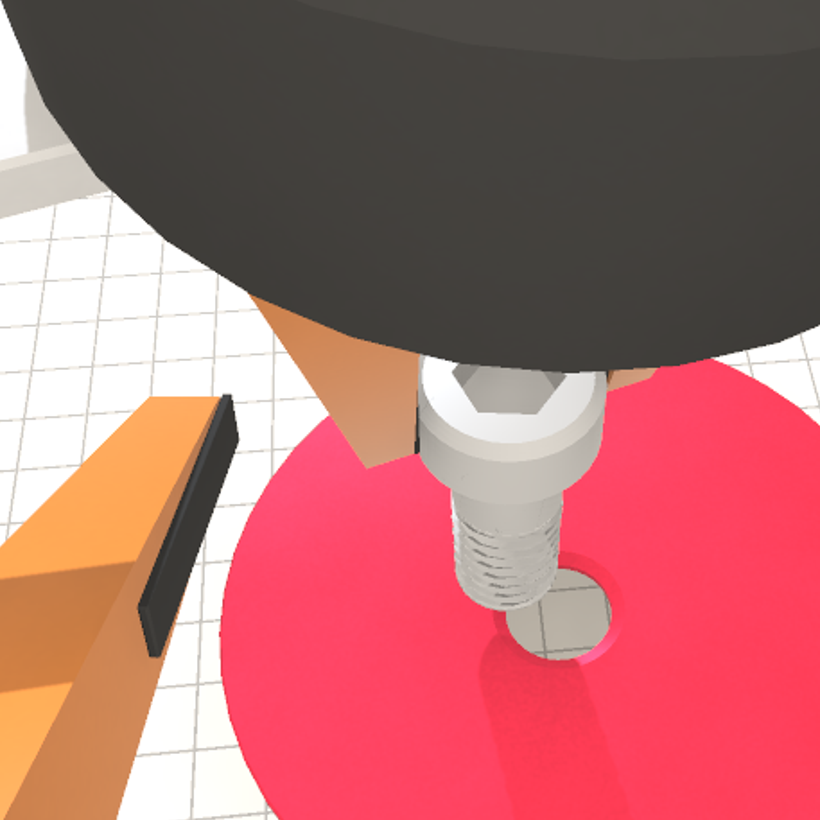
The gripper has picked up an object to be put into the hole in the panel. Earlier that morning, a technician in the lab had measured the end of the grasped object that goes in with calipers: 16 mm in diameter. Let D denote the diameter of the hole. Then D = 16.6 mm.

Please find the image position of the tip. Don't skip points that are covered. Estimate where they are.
(506, 568)
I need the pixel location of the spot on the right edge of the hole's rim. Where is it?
(611, 607)
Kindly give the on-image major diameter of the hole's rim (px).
106 px
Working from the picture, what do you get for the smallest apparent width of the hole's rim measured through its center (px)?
94 px
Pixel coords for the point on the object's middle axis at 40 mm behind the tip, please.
(508, 404)
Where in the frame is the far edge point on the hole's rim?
(558, 561)
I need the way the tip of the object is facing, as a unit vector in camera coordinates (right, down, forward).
[-0.04, 0.61, 0.79]
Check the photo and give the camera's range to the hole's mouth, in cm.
21.2 cm
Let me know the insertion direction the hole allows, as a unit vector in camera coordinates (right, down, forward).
[-0.02, 0.58, 0.82]
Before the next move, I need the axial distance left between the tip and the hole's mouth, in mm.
7.6 mm
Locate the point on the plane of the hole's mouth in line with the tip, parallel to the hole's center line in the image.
(507, 592)
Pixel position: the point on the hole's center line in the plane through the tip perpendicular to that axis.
(559, 584)
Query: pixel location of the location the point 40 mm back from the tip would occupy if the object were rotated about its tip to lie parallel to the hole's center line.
(500, 412)
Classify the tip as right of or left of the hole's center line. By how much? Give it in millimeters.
Left, 8.1 mm
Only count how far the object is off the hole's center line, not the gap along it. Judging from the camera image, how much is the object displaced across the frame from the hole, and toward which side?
8.1 mm toward the left
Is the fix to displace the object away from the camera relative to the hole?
No
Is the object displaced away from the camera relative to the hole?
Yes
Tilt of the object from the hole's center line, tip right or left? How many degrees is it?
Left, 1 degree
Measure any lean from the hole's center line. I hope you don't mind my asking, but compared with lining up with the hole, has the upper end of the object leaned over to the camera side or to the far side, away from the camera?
Far side
